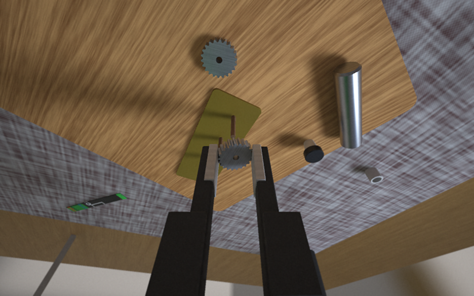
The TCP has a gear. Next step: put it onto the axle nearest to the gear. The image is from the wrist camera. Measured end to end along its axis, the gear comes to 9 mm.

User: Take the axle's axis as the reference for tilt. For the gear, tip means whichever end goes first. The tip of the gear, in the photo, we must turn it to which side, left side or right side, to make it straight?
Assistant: right
